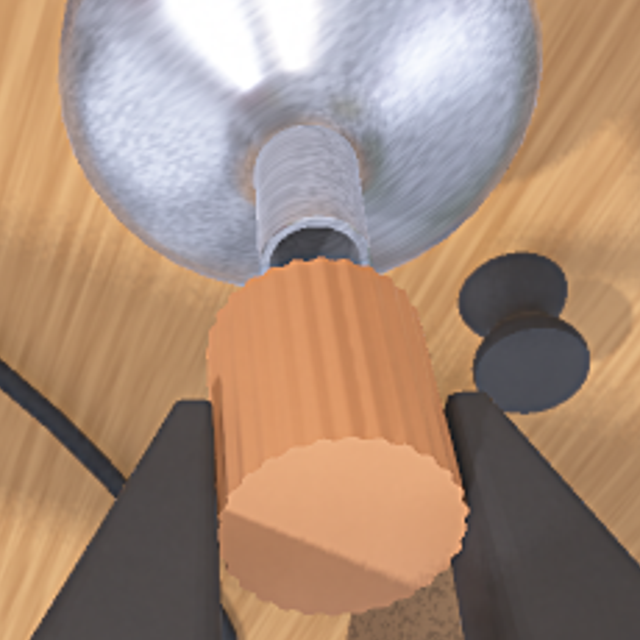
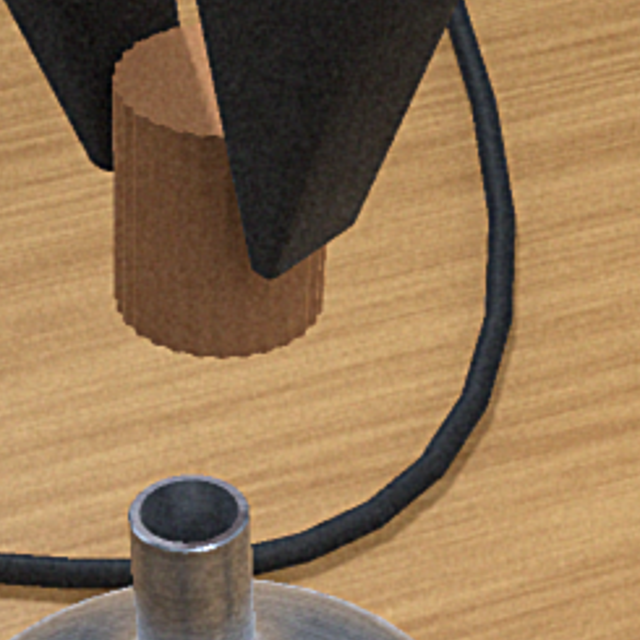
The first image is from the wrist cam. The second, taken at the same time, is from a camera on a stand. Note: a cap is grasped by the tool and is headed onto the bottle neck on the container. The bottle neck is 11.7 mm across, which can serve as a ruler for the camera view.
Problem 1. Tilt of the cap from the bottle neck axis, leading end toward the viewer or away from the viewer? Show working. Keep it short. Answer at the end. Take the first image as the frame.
If it were straight, the cap would be seen about 40° from end-on
It's seen about 38° from end-on
Its rear end leans 40 - 38 = 2° toward the viewer, so its leading end points away from the viewer
=> Away
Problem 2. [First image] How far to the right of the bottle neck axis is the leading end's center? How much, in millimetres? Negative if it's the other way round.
-0.8
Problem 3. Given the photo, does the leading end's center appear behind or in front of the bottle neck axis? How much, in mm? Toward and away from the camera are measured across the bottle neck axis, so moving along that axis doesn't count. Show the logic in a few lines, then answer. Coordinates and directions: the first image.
The first image: leading end at [314, 349], bottle neck at [315, 265]
The second image: leading end at [219, 297], bottle neck at [188, 511]
Let g be the gap along the axis, d the offset away from the first image's camera, and s the offset to the right in the first image
s ≈ -0.8 mm
In the first image it looks 7.4 mm out along the axis: 0.59 g + 0.81 d = 7.4
In the second image it looks 19.7 mm out along the axis: 0.77 g - 0.45 d - 0.45 s = 19.7
Solving: g = 21.4 mm, d = -6.4 mm
=> 6.4 mm in front
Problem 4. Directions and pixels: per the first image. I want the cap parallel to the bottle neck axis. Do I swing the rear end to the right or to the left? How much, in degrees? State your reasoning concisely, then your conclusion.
Leading end at [314, 349]
20 mm back along its center line: [337, 504]
If it were straight, that would be at [329, 512]
The difference has a component of 9.5 px to the right
At about 12.77 px/mm, that's 9.5 / 12.77 = 0.7 mm
Its rear end leans asin(0.7 / 20) = 2° that way, so its leading end points to the left
=> 2° left
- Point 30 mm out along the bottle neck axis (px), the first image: [334, 468]
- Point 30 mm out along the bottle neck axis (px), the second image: [173, 252]
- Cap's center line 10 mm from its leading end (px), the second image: [221, 205]
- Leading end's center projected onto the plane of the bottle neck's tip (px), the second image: [227, 475]
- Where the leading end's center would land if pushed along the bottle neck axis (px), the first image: [302, 213]
